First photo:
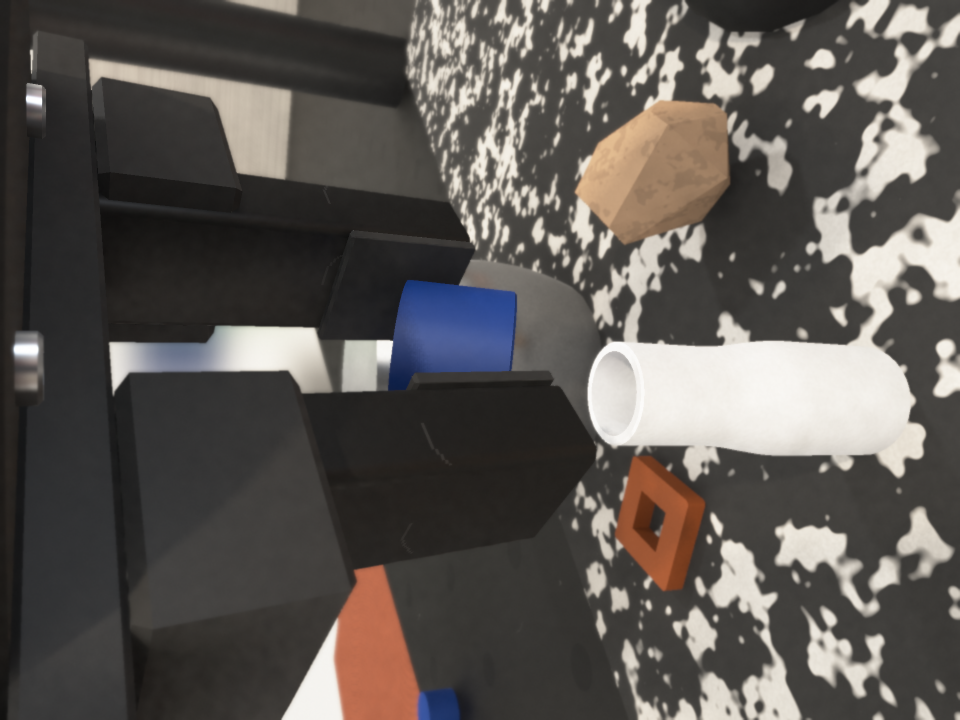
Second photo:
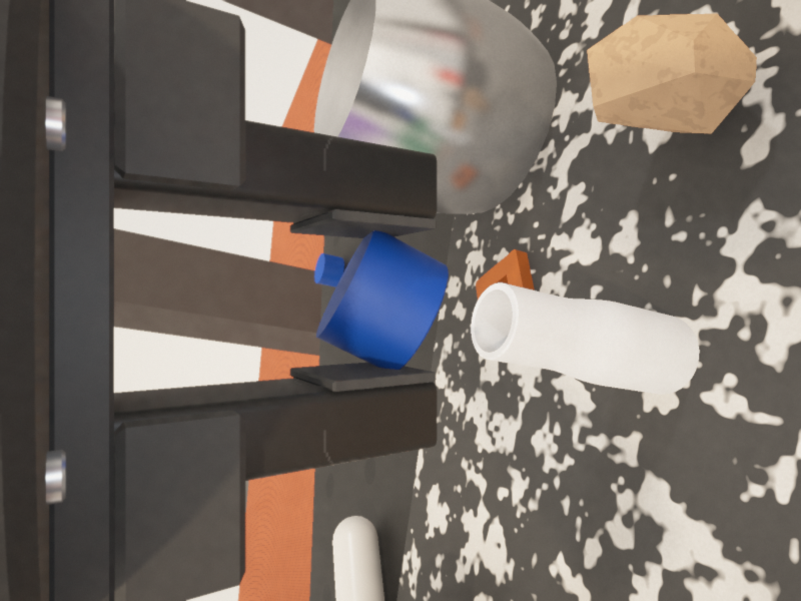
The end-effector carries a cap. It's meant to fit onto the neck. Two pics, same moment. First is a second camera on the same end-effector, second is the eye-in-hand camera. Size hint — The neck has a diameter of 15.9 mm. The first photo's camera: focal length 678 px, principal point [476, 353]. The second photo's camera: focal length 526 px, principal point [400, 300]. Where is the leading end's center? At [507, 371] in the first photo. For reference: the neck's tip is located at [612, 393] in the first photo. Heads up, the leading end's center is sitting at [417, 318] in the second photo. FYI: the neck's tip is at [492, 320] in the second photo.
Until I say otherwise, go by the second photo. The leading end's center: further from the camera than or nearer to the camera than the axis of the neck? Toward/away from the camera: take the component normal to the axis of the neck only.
nearer

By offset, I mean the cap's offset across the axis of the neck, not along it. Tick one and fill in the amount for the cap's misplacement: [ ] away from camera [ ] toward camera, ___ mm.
Toward camera, 7 mm

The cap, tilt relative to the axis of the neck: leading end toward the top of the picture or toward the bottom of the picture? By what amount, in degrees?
down, 16°

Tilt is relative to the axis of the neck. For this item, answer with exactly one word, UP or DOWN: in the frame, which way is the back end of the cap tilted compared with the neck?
UP

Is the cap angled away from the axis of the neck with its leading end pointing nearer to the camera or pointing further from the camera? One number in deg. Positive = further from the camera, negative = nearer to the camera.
-13

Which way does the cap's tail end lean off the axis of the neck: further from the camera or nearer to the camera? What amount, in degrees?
further, 13°

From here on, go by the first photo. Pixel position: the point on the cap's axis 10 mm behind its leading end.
[432, 362]

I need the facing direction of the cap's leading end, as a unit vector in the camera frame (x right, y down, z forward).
[0.99, 0.11, 0.00]

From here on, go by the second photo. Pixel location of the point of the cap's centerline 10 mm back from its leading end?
[367, 292]

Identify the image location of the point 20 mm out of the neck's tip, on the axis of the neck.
[405, 303]

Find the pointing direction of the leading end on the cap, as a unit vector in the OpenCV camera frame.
[0.87, 0.45, 0.20]

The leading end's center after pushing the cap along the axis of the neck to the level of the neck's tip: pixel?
[511, 336]

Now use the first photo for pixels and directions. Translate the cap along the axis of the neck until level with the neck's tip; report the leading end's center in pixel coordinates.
[638, 376]
